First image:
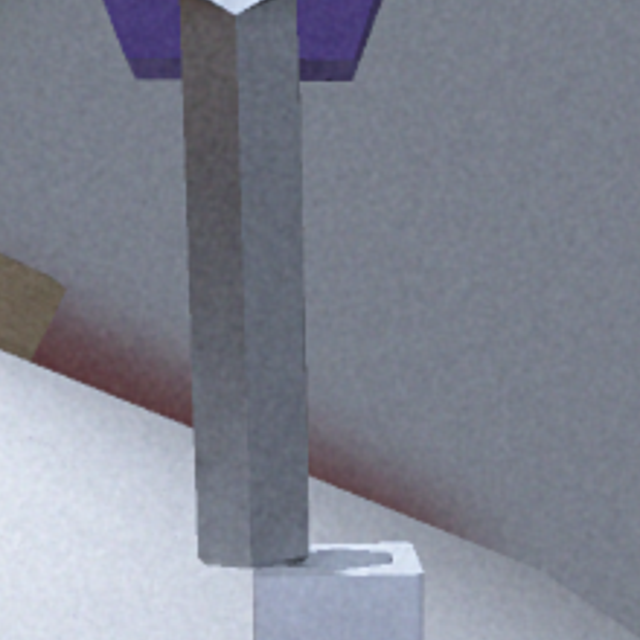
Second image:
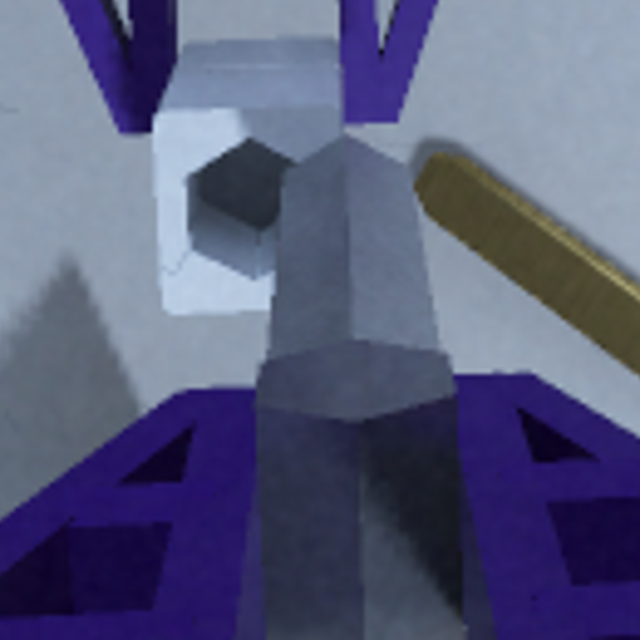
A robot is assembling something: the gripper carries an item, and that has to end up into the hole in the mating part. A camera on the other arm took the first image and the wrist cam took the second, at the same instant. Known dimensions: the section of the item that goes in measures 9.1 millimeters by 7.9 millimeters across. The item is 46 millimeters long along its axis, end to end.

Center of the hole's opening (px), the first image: (337, 558)
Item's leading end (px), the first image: (255, 559)
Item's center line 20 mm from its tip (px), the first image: (248, 283)
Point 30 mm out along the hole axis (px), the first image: (329, 143)
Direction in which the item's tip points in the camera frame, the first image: [0.01, 0.99, 0.11]
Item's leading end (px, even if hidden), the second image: (347, 202)
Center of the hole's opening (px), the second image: (252, 209)
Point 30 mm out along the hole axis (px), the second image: (226, 389)
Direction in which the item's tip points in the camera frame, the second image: [-0.06, -0.13, 0.99]
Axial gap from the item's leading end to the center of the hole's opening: 0.2 mm
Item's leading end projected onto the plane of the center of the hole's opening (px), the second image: (347, 201)
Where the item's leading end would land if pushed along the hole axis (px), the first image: (255, 561)
